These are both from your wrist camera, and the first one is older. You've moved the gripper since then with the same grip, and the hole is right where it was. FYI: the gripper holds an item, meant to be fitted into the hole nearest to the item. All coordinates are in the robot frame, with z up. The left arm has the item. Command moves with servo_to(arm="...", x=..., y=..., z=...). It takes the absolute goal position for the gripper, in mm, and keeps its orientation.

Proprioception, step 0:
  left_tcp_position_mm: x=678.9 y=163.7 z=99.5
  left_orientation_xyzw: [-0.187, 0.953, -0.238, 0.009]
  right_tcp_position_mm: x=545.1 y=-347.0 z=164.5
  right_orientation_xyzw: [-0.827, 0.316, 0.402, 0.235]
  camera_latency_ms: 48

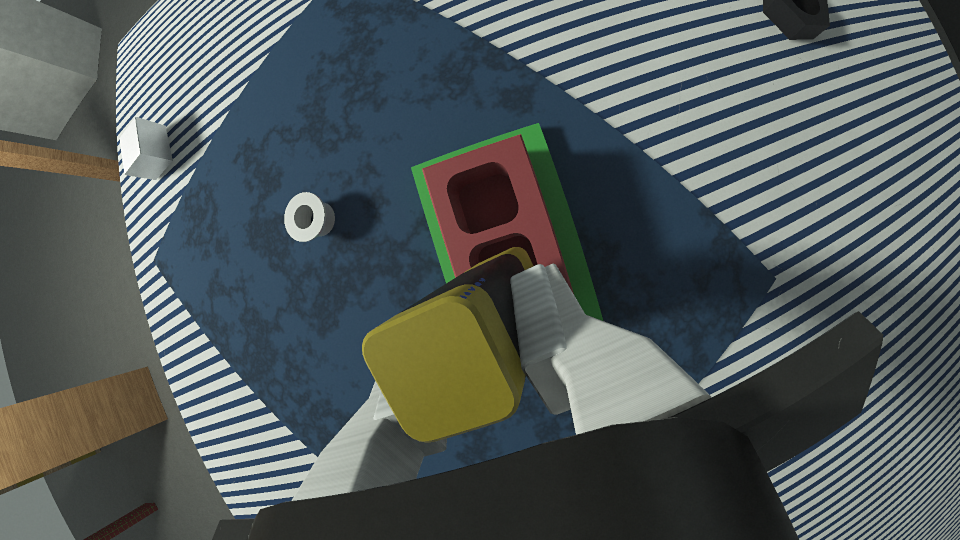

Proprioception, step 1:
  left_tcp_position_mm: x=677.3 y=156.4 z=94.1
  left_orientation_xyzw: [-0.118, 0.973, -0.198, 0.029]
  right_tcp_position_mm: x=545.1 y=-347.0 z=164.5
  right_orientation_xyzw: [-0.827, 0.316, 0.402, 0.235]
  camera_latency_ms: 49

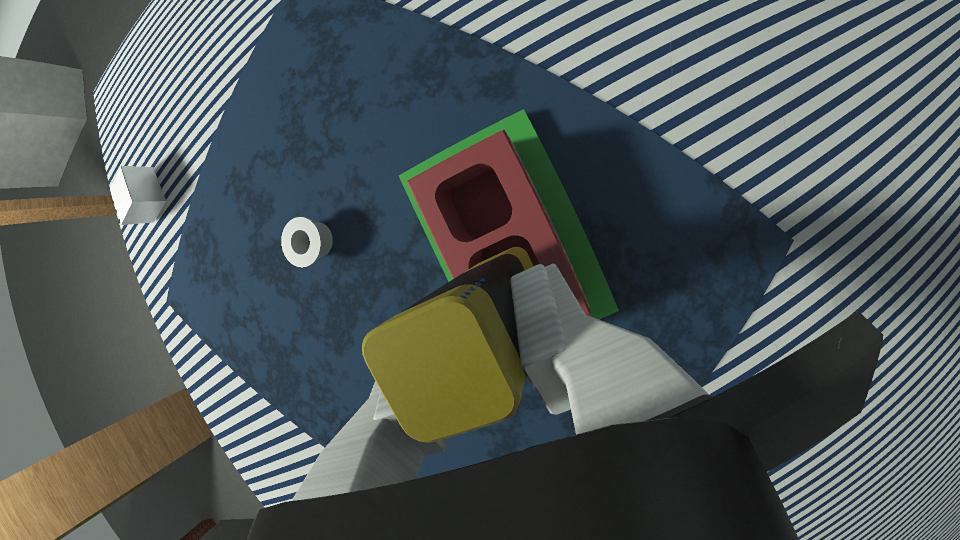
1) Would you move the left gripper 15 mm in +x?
servo_to(arm="left", x=692.3, y=156.4, z=94.1)

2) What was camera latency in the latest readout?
49 ms
